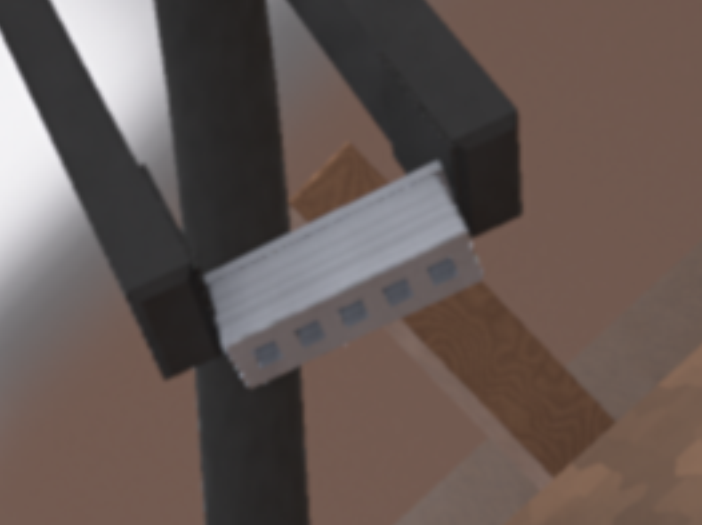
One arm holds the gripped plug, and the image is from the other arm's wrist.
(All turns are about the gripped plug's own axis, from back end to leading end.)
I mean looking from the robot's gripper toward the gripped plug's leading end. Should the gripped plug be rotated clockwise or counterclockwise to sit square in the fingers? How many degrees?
Counterclockwise, 8 degrees
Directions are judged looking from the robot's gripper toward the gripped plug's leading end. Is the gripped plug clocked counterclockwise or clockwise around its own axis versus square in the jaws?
Clockwise
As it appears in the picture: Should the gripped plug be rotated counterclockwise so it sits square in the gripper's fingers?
No
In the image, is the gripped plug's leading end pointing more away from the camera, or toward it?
Toward
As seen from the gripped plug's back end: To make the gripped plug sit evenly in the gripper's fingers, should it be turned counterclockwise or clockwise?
Counterclockwise
